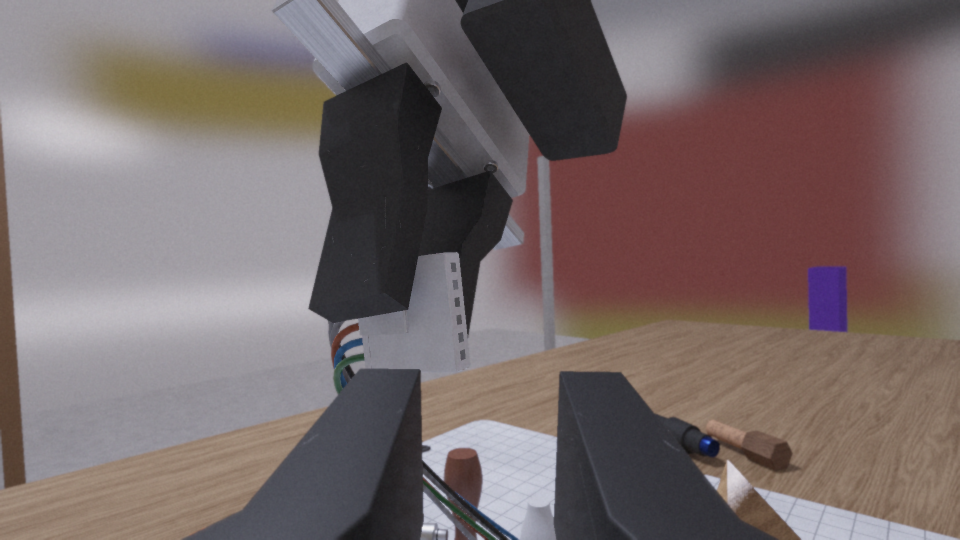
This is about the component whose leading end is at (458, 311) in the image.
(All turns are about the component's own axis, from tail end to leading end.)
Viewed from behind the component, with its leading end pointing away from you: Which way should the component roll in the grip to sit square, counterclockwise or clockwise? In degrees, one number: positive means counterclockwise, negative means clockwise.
32

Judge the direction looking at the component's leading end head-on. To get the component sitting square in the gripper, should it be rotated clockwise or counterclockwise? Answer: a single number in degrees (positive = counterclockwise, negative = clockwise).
-32

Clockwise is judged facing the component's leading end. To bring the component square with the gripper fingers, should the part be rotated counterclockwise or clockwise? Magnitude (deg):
32 degrees clockwise

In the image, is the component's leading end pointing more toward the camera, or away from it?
Toward
